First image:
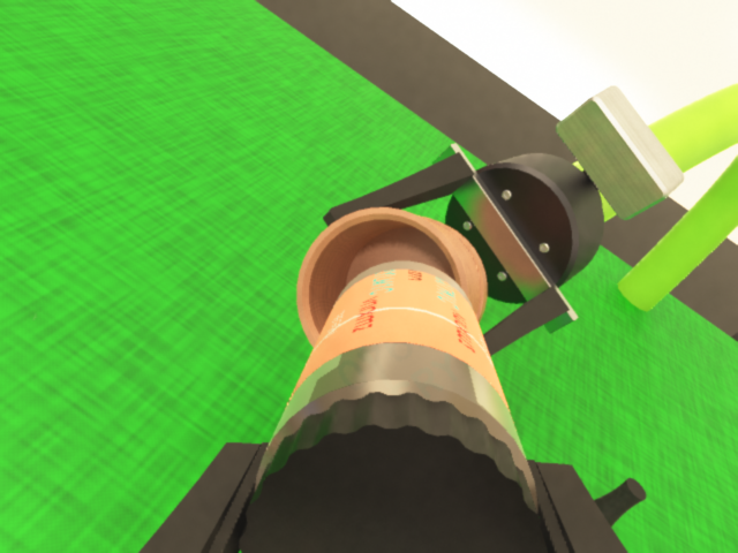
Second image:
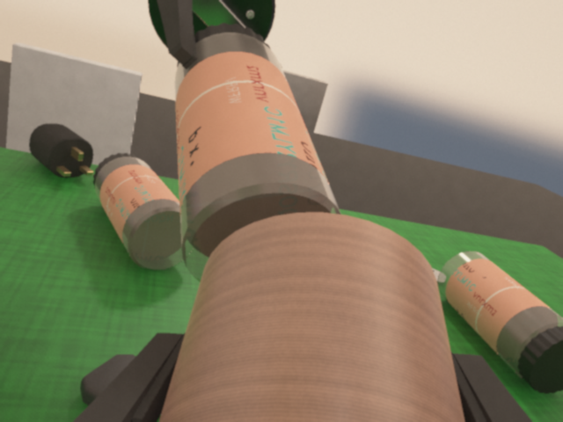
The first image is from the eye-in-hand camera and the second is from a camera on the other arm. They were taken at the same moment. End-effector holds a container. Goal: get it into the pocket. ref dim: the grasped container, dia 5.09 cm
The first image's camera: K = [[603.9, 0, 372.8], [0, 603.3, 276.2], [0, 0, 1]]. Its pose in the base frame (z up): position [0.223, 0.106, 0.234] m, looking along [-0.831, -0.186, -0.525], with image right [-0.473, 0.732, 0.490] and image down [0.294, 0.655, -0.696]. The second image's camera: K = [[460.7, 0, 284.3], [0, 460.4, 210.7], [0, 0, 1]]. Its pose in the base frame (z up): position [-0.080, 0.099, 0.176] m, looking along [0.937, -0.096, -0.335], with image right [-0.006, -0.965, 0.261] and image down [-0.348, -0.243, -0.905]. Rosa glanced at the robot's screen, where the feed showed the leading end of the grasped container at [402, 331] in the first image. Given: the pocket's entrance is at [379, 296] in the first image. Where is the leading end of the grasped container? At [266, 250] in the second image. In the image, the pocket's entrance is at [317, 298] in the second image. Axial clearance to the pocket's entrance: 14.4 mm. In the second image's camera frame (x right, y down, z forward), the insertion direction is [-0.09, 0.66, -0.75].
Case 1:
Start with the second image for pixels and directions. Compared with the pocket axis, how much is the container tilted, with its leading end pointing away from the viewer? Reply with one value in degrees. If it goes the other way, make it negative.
+1

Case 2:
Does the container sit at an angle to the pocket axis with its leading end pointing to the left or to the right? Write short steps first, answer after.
Leading end at [266, 250]
50 mm back along its center line: [245, 155]
If it were straight, that would be at [281, 157]
The difference has a component of 36.2 px to the left
At about 2.57 px/mm, that's 36.2 / 2.57 = 14.1 mm
Its back end leans asin(14.1 / 50) = 16° that way, so its leading end points to the right
Final answer: right

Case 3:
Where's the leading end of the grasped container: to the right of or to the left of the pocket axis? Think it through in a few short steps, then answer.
Leading end at [266, 250], pocket at [317, 298]
Gap along the axis ≈ 14.4 mm
Pushed straight in, it lands at [260, 287]
Its miss has a component of 57.9 px to the left
Scale that way ≈ 3.49 px/mm
Offset = 57.9 / 3.49 = 16.6 mm
Final answer: left

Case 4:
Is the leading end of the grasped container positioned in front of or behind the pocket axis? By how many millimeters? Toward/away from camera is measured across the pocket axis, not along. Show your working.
The second image: leading end at [266, 250], pocket at [317, 298]
The first image: leading end at [402, 331], pocket at [379, 296]
Let g be the gap along the axis, d the offset away from the second image's camera, and s the offset to the right in the second image
s ≈ -16.6 mm
In the second image it looks 13.6 mm out along the axis: 0.79 g - 0.61 d - 0.05 s = 13.6
In the first image it looks -5.9 mm out along the axis: 0.25 g + 0.85 d + 0.46 s = -5.9
Solving: g = 14.5 mm, d = -2.2 mm
Final answer: in front, 2.2 mm
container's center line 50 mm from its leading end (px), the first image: [399, 389]
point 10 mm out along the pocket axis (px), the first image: [372, 297]
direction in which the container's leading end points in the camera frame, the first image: [0.06, -0.22, 0.97]
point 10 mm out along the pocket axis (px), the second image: [318, 272]
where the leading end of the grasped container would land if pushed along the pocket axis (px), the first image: [410, 327]

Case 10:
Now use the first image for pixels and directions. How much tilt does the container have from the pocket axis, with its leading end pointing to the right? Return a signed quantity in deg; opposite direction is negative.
-11

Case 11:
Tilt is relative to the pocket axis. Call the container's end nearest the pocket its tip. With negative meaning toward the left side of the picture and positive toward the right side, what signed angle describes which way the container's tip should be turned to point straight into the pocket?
+11°
